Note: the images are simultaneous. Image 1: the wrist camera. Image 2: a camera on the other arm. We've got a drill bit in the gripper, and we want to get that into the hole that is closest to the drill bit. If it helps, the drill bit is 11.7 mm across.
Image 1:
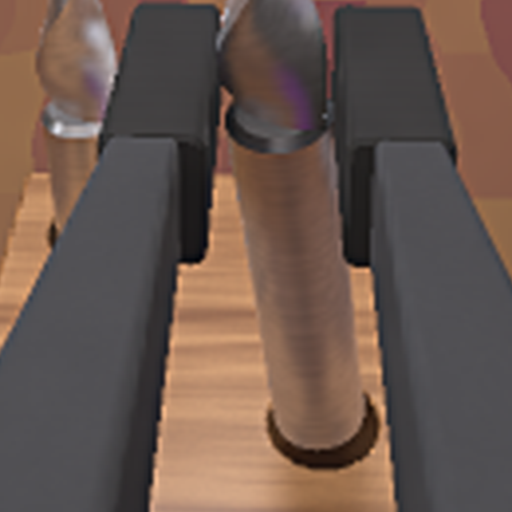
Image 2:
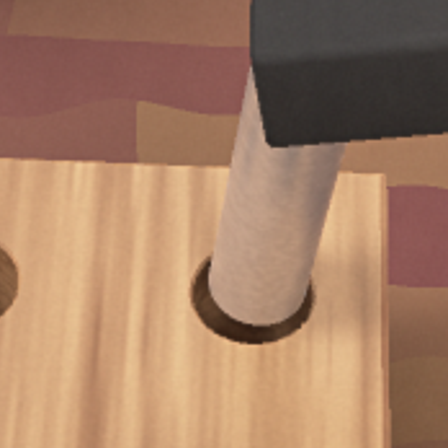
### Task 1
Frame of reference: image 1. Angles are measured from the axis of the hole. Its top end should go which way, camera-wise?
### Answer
Away from the camera.
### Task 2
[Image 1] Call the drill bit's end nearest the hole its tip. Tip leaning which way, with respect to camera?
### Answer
Away from the camera.
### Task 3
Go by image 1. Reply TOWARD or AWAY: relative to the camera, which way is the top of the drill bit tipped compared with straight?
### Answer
TOWARD
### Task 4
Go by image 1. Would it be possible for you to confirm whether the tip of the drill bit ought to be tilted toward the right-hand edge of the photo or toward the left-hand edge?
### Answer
It ought to be tilted toward the left-hand edge.
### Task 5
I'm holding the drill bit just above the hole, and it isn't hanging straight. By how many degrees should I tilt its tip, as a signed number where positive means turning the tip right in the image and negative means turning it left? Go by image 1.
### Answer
-5°
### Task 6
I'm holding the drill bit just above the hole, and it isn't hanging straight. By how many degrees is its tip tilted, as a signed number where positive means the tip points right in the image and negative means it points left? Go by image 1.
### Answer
5°
